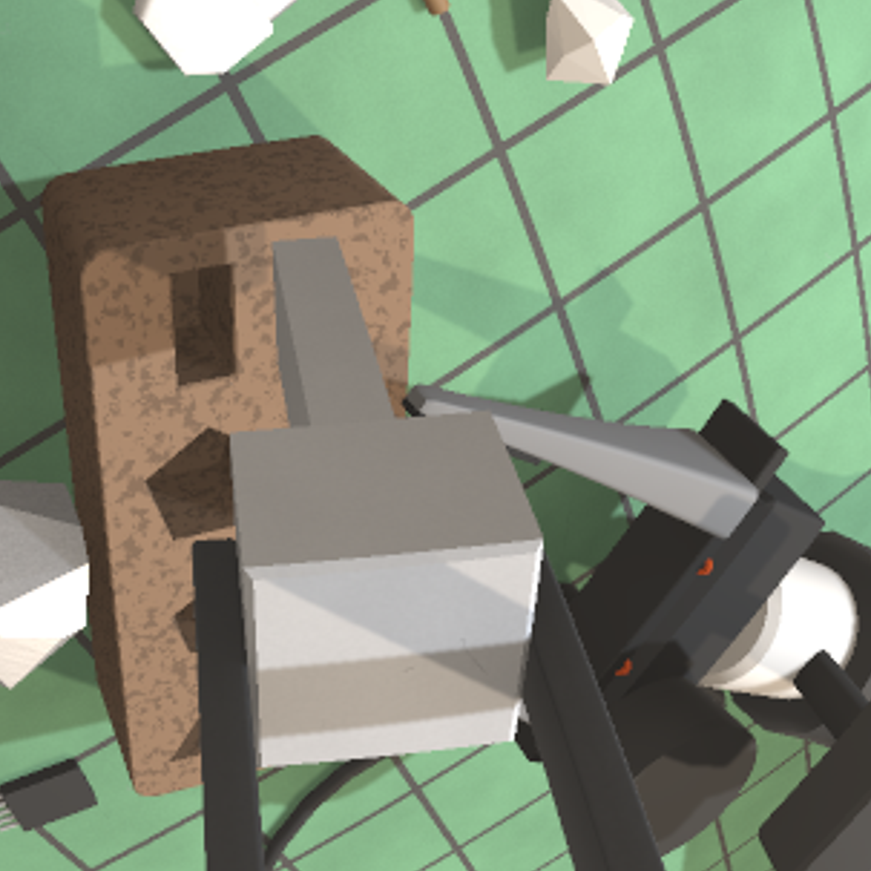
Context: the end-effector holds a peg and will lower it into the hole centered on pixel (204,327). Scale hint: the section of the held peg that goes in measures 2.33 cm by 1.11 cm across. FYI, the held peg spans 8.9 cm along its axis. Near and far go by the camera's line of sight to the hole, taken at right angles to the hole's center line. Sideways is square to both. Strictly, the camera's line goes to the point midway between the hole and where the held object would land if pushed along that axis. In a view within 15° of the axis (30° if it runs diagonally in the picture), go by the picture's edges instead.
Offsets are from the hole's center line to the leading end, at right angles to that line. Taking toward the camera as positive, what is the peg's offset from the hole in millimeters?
1.1 mm
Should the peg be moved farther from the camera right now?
Yes
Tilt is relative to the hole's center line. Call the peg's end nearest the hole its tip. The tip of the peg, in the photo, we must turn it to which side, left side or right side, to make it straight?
left
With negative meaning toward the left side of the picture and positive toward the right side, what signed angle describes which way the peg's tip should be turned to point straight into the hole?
-13°
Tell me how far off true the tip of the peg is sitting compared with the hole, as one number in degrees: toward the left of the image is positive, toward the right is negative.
-13°
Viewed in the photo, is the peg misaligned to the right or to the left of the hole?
Right
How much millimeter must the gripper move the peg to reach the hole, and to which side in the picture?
17.7 mm to the left
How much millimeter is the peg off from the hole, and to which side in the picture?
17.7 mm to the right
